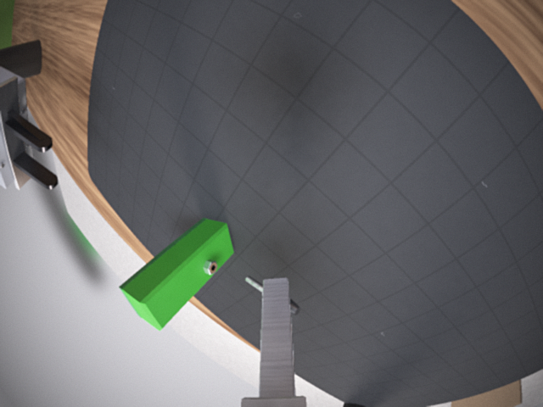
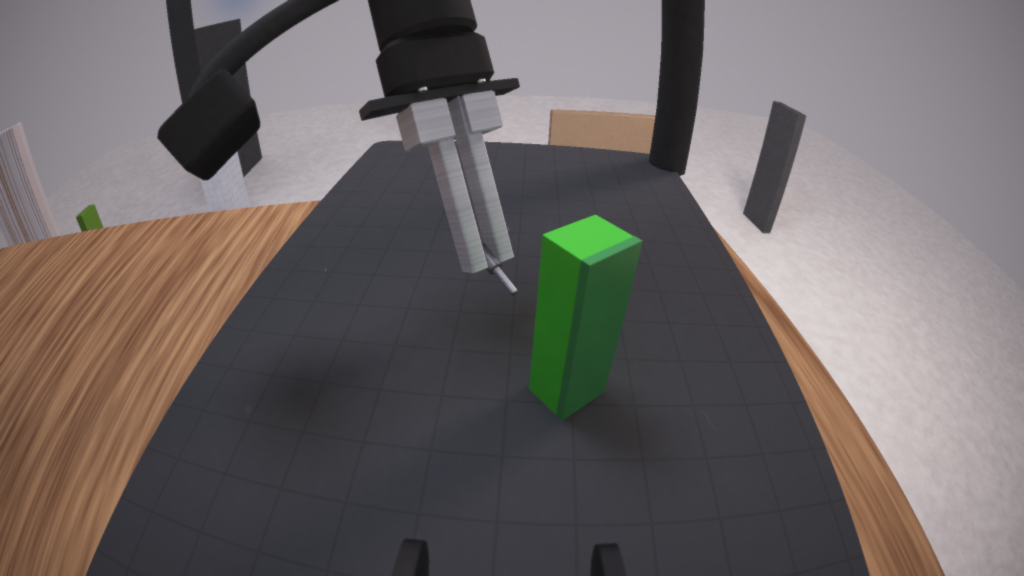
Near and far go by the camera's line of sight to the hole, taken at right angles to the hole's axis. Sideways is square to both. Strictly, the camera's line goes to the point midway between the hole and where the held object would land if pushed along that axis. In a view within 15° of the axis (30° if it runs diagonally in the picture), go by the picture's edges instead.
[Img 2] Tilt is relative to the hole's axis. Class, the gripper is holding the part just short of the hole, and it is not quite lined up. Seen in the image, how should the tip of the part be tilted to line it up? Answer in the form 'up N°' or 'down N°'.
up 11.0°
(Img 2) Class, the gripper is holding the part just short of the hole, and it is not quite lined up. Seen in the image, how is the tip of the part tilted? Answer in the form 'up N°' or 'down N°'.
down 11.0°
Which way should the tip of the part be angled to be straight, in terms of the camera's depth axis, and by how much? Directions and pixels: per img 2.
Toward the camera, 14.0°
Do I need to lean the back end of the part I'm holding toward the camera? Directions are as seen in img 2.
No.
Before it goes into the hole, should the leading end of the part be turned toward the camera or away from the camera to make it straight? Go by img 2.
toward
